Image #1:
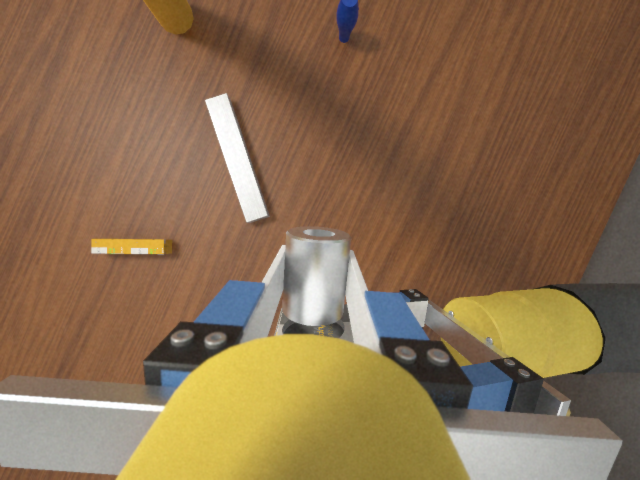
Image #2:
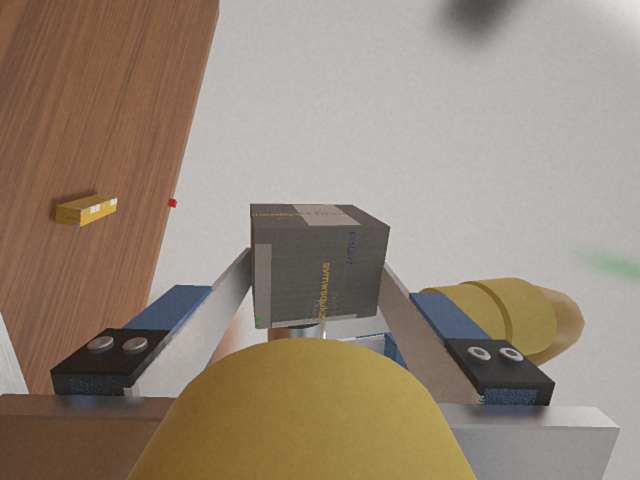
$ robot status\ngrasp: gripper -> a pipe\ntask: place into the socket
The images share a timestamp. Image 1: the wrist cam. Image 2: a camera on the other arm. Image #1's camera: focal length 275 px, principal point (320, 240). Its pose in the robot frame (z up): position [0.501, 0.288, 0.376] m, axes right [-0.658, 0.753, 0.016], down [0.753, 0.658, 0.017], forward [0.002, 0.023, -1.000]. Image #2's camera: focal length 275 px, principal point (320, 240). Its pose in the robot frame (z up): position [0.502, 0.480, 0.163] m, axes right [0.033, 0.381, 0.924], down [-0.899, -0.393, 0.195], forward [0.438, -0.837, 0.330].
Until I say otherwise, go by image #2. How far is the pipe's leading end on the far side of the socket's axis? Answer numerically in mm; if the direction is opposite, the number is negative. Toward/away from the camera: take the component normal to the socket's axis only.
-0.7
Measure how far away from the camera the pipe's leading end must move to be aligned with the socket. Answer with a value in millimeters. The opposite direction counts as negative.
0.7
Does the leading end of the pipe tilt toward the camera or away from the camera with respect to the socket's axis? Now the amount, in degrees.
away, 6 degrees
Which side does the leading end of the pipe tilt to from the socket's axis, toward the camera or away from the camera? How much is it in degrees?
away, 6 degrees
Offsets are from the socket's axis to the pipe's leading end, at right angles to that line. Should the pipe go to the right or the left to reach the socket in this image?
The right
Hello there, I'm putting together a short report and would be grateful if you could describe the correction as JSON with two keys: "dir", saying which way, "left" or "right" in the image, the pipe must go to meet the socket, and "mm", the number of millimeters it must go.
{"dir": "right", "mm": 2.8}
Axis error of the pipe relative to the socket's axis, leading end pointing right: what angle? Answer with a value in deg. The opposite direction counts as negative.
-2
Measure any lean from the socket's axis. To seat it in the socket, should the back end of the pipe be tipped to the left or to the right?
left
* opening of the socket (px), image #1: (313, 327)
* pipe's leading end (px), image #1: (312, 309)
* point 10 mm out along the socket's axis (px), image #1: (312, 311)
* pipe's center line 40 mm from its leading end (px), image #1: (318, 244)
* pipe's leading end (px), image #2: (296, 313)
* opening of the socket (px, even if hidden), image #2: (302, 298)
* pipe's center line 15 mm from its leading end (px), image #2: (296, 335)
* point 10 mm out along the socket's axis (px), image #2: (301, 312)
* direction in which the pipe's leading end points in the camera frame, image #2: [0.04, -0.97, -0.22]
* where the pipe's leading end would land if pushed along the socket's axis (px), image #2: (297, 298)
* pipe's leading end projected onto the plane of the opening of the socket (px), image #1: (313, 324)
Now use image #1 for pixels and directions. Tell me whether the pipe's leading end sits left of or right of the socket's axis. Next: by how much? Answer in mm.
right, 0.2 mm
